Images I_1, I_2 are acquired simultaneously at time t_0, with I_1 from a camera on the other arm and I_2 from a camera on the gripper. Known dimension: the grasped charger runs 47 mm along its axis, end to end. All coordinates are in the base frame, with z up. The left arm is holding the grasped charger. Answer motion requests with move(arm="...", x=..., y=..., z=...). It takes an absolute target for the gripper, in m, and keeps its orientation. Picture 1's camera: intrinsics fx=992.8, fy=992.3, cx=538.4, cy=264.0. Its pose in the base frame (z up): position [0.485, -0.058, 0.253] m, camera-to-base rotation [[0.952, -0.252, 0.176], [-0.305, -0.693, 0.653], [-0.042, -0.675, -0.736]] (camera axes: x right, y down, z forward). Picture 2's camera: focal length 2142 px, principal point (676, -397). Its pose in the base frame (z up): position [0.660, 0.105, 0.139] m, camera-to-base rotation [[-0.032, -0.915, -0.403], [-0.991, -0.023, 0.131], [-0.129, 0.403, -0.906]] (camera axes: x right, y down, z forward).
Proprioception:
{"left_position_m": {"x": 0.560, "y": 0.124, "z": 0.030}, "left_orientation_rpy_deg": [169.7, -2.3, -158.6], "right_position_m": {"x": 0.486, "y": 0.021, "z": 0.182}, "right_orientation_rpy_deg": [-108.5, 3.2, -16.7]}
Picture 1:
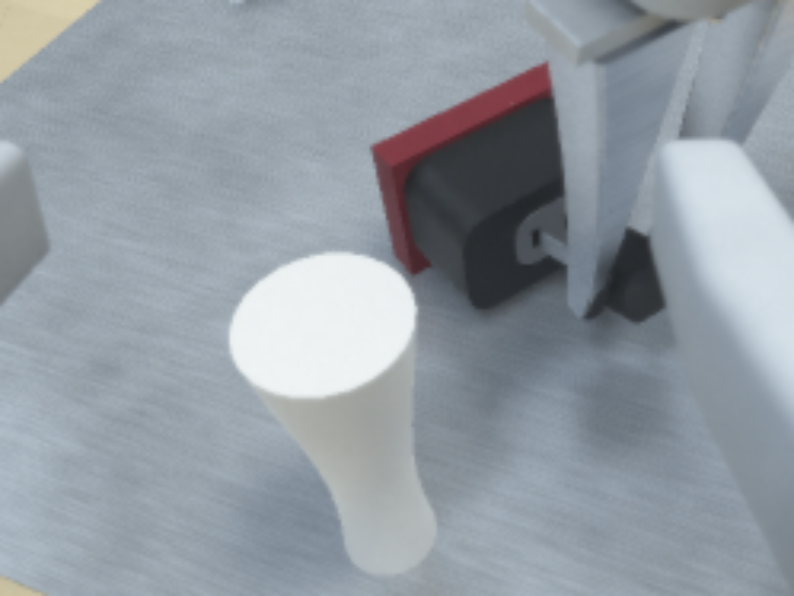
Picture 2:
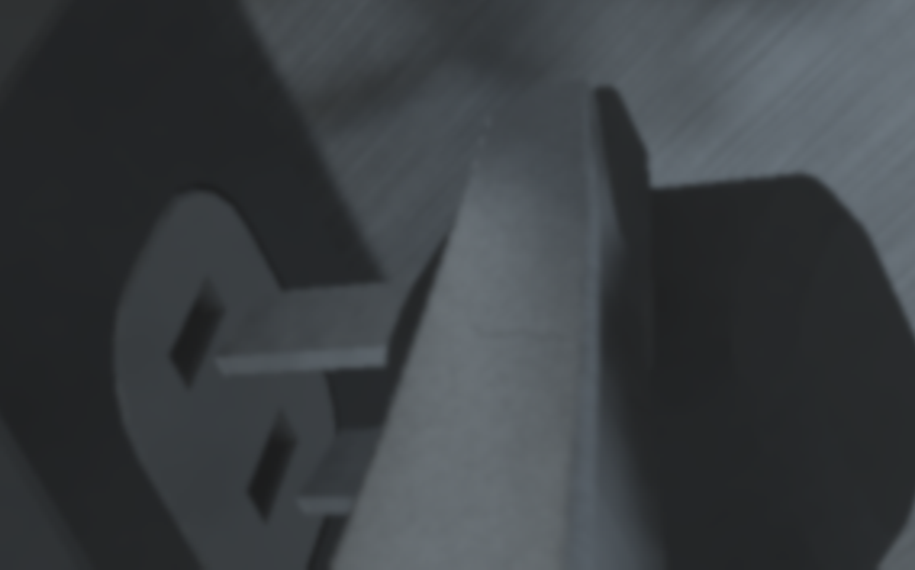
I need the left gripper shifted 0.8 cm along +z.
move(arm="left", x=0.560, y=0.124, z=0.038)
